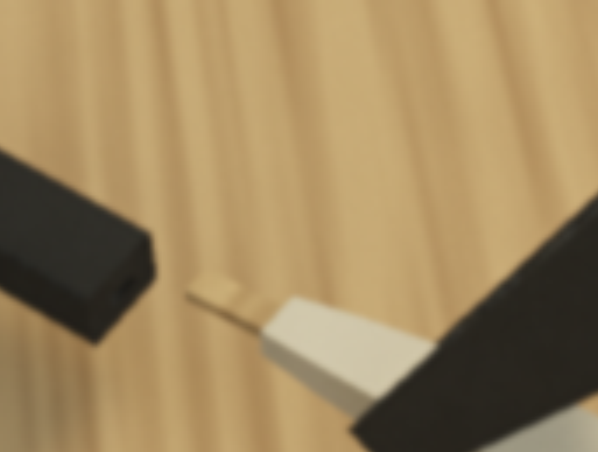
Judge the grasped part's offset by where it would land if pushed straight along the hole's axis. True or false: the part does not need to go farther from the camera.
False
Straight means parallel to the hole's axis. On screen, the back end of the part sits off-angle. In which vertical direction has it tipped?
Up
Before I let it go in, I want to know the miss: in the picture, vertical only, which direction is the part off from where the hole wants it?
Up
